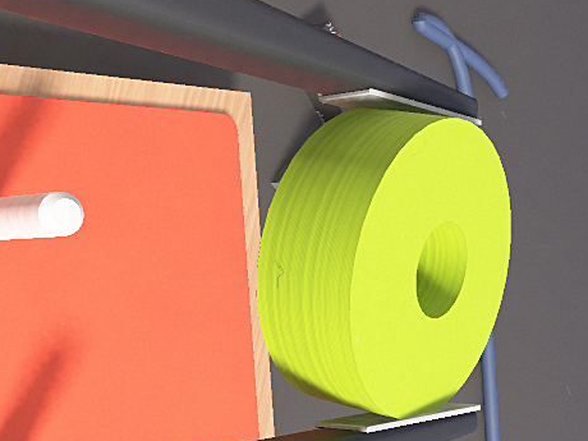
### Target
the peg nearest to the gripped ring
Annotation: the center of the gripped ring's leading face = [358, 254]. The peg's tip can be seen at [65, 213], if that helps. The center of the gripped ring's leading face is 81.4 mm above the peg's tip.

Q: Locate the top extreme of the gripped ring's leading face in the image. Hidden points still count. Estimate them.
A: [373, 108]
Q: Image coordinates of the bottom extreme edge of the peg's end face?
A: [67, 228]
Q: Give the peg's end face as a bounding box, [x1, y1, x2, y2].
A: [50, 198, 80, 228]
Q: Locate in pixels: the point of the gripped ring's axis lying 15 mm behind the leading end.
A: [437, 268]
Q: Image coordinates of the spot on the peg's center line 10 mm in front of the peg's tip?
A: [95, 211]
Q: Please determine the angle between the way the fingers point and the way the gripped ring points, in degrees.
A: 99°
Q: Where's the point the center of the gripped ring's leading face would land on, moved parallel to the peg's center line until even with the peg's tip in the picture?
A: [65, 263]
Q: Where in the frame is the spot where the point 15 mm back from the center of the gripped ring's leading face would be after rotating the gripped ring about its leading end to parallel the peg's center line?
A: [430, 251]
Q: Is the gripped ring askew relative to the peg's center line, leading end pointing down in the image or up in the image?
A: up
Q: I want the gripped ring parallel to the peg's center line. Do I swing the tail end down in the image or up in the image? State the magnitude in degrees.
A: up, 11°
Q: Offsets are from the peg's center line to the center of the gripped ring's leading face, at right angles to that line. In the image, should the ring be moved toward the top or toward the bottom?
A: Top
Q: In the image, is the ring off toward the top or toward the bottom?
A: Bottom
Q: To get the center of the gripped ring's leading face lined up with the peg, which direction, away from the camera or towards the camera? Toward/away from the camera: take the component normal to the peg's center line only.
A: away
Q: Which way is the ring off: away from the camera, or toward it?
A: toward
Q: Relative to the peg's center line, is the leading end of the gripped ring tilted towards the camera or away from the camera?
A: towards
